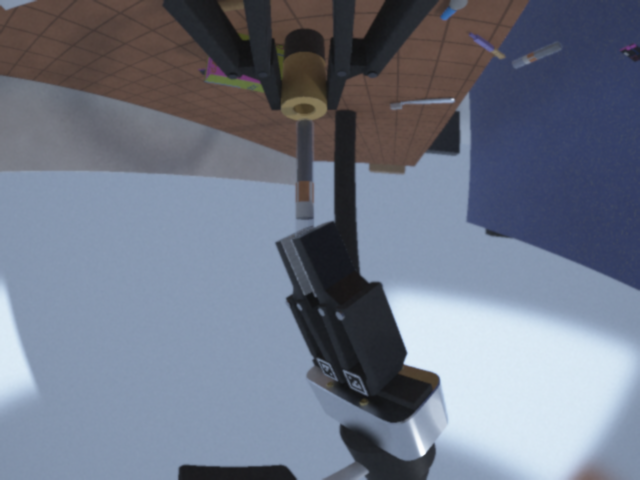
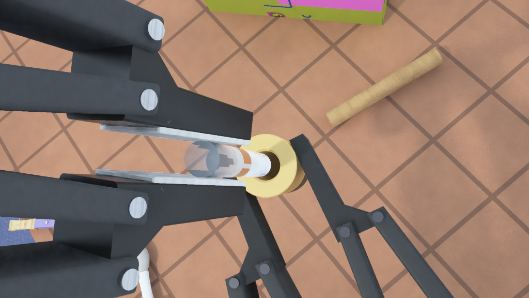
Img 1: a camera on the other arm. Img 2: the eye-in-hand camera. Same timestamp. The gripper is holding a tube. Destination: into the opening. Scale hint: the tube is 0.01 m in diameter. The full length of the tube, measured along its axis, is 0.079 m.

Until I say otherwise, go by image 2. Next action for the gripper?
It's lined up and straight, so slide it straight in.
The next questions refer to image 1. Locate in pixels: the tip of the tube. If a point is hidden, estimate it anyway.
(304, 121)
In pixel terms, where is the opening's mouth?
(303, 109)
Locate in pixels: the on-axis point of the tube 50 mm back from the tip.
(304, 202)
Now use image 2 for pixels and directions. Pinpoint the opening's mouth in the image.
(265, 165)
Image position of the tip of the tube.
(259, 165)
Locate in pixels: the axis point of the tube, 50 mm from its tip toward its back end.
(229, 161)
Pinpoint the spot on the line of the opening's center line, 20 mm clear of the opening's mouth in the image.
(255, 164)
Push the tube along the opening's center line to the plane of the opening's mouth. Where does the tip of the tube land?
(263, 165)
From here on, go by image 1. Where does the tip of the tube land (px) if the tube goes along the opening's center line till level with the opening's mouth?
(304, 110)
